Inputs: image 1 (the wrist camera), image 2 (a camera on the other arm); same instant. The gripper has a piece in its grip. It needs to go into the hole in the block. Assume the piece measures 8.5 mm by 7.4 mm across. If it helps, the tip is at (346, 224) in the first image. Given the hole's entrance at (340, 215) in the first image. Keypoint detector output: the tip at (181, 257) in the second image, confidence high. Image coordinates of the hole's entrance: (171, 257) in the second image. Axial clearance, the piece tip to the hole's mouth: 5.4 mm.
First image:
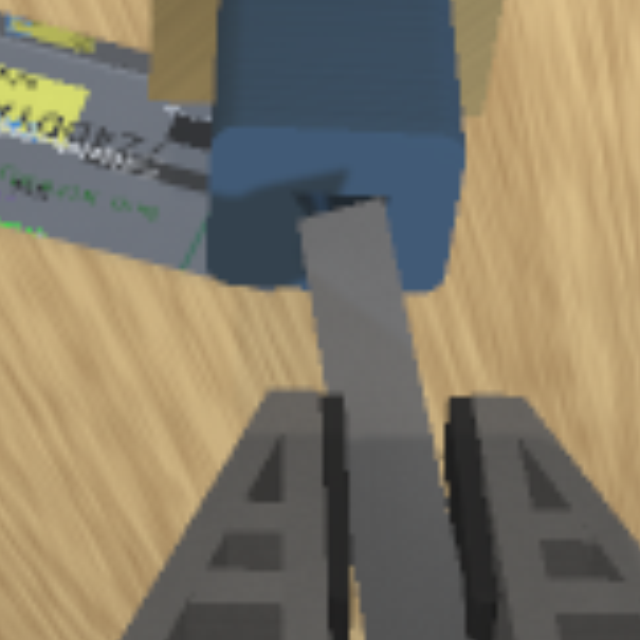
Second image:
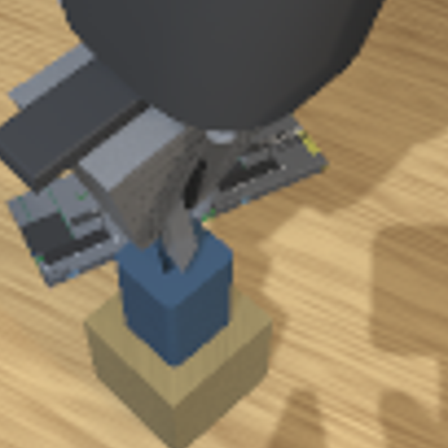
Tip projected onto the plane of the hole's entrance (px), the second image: (182, 267)
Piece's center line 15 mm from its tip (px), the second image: (174, 229)
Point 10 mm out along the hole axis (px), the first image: (341, 291)
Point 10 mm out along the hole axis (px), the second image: (169, 236)

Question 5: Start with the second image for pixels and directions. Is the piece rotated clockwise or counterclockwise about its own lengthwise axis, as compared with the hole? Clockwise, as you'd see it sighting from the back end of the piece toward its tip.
Counterclockwise

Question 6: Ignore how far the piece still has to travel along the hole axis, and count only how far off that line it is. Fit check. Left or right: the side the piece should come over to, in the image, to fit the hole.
Left

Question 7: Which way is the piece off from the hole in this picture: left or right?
right

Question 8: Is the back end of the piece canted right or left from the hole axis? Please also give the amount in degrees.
6.1° left

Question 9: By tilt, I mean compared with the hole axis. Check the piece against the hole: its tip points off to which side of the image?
Right
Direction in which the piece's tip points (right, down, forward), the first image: [-0.09, -0.68, 0.73]

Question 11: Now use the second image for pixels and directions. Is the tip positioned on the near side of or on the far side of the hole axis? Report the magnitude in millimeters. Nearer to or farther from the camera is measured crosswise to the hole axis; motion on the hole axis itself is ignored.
4 mm to the near side

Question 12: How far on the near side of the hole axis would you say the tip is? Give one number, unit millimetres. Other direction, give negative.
4
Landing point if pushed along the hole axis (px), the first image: (345, 184)
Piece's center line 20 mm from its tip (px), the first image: (377, 393)

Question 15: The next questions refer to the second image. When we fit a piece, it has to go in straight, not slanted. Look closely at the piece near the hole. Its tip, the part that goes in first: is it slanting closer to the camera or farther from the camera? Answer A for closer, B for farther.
B

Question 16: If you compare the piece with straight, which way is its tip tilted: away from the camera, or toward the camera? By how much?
Away from the camera, 3.7 degrees
